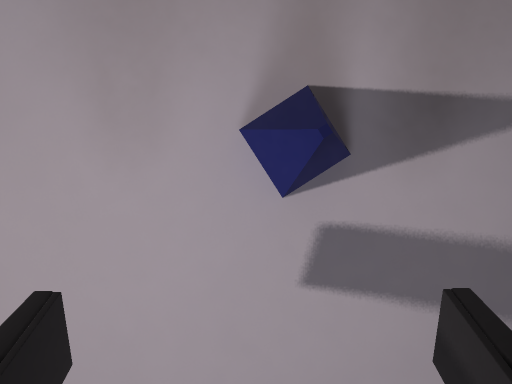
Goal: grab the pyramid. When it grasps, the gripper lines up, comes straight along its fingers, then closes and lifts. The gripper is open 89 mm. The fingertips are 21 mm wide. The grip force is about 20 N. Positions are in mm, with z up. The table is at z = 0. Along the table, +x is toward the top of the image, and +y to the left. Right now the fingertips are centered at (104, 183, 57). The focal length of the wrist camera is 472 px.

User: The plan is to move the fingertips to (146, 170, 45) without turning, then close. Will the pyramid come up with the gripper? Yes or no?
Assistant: Yes

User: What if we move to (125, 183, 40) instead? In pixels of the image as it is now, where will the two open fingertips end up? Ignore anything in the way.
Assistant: (90, 230) and (414, 228)

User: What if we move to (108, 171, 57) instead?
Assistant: (114, 311) and (483, 309)
